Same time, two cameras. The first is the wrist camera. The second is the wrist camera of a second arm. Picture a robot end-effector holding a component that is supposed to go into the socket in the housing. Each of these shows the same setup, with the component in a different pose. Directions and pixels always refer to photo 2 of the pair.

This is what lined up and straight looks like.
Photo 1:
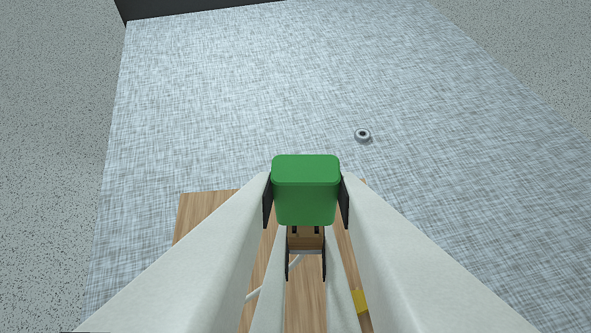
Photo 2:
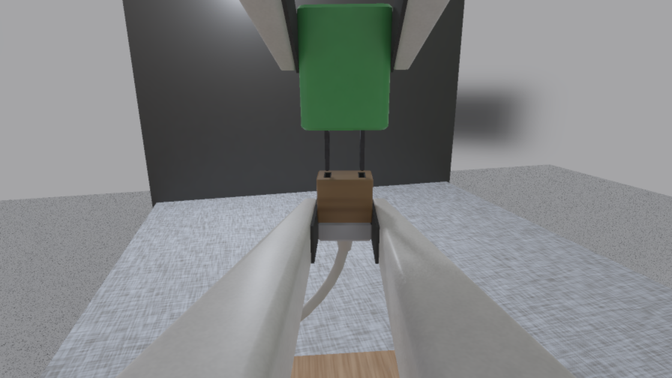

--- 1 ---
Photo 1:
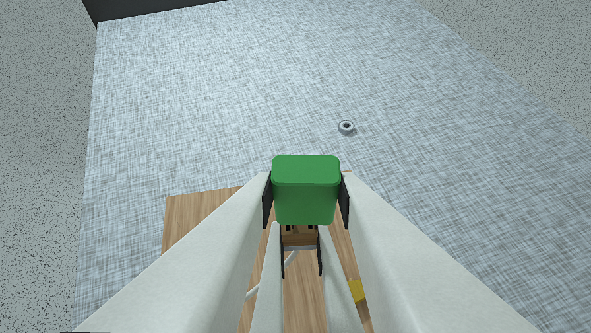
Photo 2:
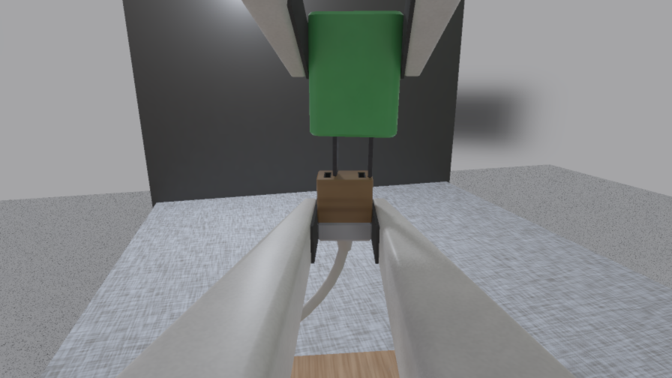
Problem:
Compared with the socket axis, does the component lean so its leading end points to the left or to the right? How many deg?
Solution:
Left, 1°

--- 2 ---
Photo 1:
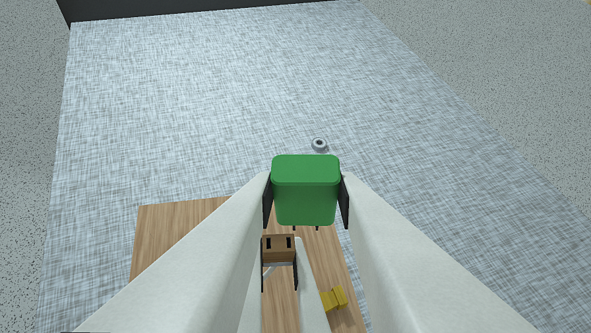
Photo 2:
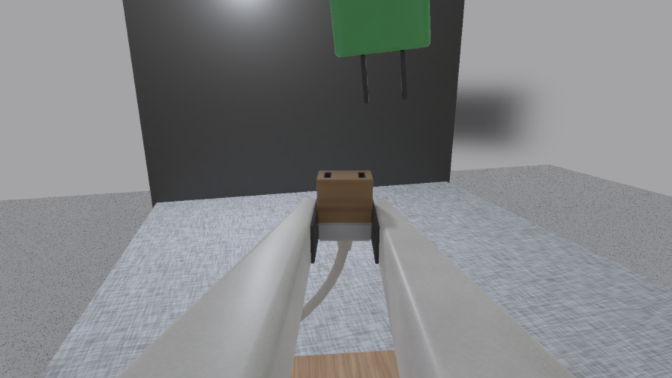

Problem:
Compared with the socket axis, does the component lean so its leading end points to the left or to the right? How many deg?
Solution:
Right, 6°

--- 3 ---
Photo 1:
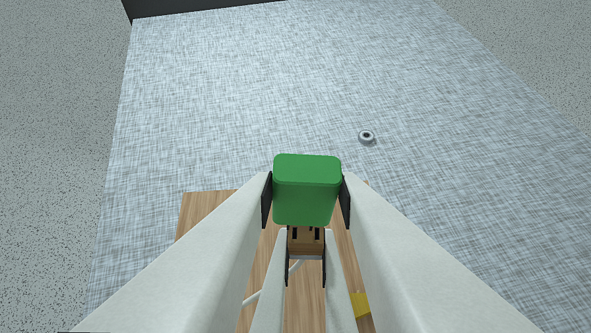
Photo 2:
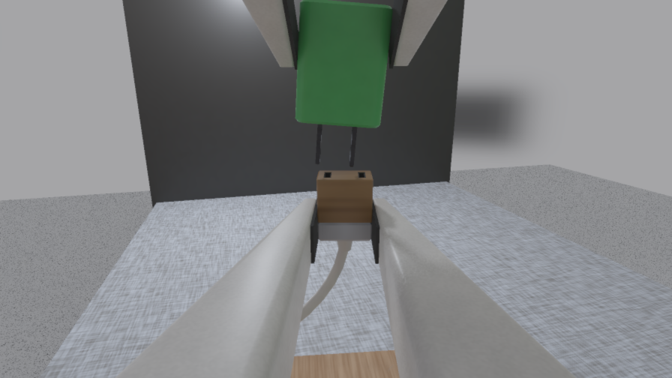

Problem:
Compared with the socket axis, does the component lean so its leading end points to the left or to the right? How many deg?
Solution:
Left, 5°

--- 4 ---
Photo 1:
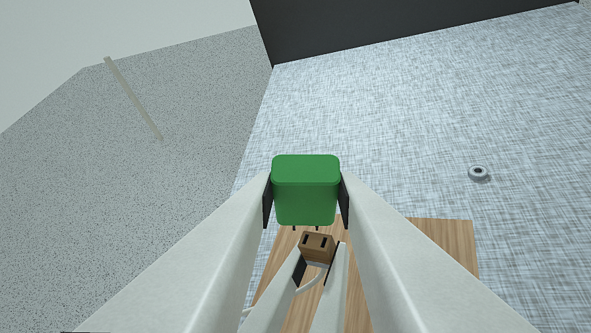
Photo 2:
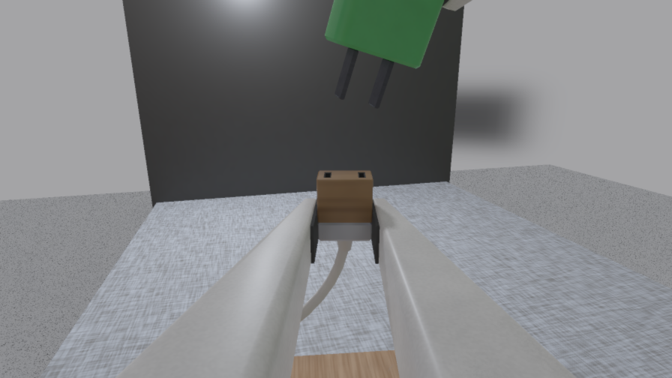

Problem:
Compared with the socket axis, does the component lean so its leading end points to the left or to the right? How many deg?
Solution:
Left, 17°
